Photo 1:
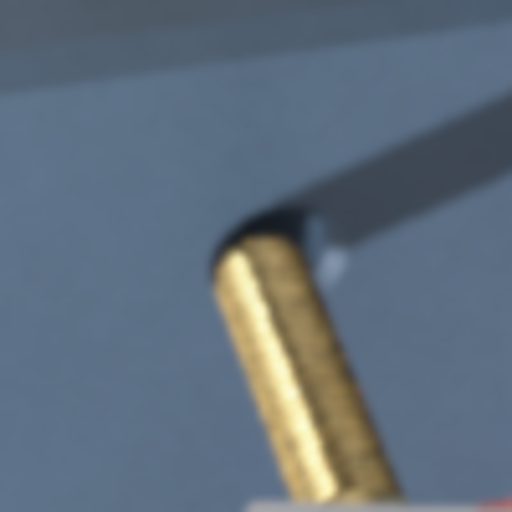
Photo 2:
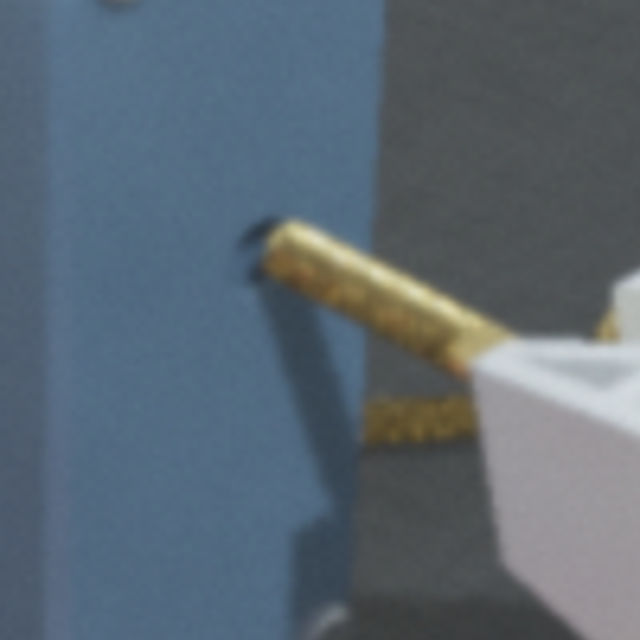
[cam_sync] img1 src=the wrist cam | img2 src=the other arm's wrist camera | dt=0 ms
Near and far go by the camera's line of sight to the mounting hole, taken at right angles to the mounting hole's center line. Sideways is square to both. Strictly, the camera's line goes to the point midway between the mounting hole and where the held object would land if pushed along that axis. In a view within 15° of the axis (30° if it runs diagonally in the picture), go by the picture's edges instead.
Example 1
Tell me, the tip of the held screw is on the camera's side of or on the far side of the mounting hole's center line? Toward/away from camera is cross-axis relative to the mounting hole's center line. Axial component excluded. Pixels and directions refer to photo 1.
camera's side

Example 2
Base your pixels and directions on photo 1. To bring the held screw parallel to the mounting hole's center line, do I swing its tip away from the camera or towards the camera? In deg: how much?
1° towards

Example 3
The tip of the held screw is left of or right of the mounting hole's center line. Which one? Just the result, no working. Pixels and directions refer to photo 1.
left
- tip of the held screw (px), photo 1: (261, 274)
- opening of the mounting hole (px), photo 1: (278, 260)
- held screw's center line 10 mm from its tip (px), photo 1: (308, 394)
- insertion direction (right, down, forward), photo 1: [-0.21, -0.68, 0.70]
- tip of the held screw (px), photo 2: (285, 250)
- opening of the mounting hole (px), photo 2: (260, 259)
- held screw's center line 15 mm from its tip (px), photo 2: (424, 324)
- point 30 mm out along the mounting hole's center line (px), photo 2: (538, 415)
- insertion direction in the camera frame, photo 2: [-0.67, -0.36, 0.65]
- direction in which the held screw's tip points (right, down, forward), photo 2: [-0.69, -0.35, 0.63]
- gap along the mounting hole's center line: 0.19 cm
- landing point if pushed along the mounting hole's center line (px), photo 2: (268, 241)
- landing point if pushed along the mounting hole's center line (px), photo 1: (253, 252)
